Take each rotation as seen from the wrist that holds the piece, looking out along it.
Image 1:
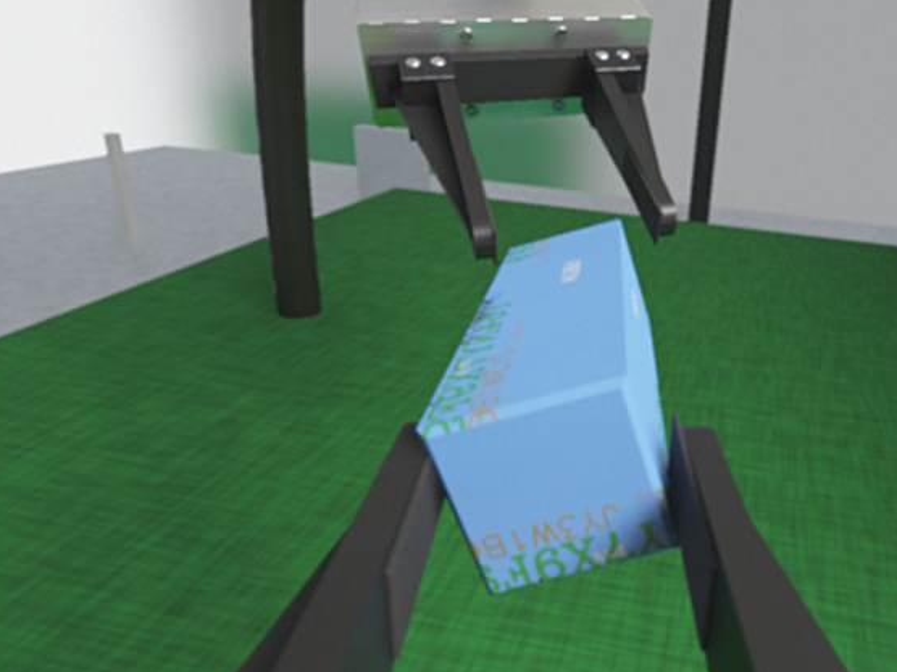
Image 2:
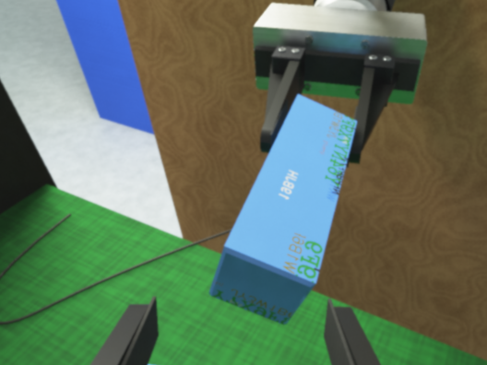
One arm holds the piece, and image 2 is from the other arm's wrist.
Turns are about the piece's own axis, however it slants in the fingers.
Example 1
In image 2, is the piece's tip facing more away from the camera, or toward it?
toward

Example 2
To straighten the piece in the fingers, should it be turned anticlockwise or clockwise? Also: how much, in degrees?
clockwise, 19°
